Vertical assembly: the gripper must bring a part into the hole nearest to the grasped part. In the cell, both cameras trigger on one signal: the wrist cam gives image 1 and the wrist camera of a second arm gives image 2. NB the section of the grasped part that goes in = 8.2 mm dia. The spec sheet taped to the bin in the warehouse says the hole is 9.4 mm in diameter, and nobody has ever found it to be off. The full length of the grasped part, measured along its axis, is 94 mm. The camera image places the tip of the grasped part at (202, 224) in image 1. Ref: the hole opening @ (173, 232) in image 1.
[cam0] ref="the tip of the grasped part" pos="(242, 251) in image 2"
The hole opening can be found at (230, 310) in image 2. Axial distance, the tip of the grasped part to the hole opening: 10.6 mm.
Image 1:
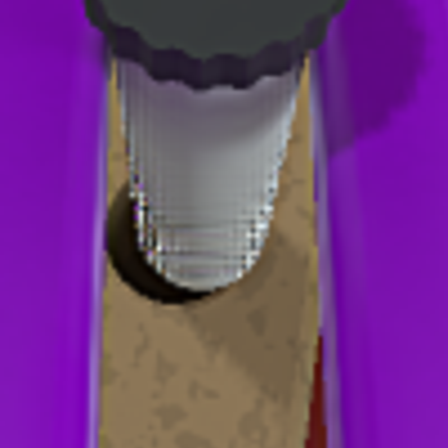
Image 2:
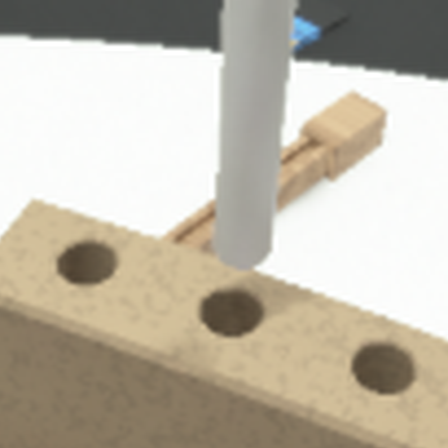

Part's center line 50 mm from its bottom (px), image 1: (206, 105)
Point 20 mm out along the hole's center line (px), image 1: (172, 195)
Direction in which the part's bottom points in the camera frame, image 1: [0.00, 0.34, 0.94]
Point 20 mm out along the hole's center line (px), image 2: (237, 209)
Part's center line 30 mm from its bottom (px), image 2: (254, 74)
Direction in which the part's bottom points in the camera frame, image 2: [0.01, 0.54, 0.84]
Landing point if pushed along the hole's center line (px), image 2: (238, 302)
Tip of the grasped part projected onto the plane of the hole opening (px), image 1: (201, 242)
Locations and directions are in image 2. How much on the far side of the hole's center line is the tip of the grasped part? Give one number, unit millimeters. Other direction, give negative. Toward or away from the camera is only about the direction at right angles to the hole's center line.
1.7
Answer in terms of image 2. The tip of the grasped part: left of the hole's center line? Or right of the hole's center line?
Right
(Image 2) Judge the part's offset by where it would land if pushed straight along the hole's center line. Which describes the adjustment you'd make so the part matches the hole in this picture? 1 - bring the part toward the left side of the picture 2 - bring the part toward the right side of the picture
1
